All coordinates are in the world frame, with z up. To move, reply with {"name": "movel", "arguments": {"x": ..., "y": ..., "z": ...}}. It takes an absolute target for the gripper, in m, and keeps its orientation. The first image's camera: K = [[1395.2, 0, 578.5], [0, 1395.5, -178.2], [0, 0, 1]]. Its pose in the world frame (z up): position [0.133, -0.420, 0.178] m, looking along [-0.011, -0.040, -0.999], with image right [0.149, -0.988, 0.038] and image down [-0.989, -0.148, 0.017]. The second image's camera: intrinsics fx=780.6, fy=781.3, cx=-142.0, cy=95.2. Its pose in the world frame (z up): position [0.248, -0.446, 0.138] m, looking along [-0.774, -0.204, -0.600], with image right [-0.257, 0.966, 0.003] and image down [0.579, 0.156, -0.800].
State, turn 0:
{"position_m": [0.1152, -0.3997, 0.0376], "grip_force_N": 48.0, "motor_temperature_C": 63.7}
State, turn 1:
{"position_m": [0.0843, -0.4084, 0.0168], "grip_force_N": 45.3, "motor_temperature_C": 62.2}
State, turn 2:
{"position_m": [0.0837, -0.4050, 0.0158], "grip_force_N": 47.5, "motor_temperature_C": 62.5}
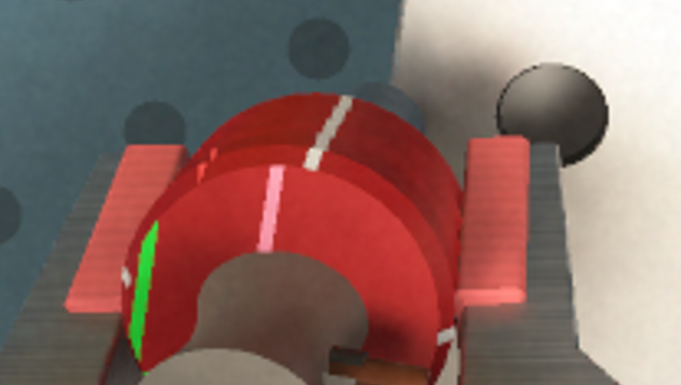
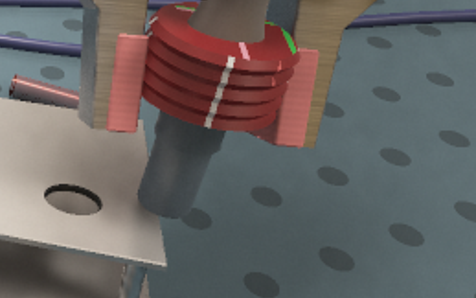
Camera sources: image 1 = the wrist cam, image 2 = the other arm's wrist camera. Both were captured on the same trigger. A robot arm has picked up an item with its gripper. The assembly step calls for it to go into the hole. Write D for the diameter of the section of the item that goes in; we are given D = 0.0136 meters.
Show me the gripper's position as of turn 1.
[0.0843, -0.4084, 0.0168]
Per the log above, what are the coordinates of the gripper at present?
[0.0837, -0.4050, 0.0158]
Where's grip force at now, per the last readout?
47.5 N
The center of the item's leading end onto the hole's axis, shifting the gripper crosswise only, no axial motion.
{"name": "movel", "arguments": {"x": 0.0887, "y": -0.4278, "z": 0.0169}}
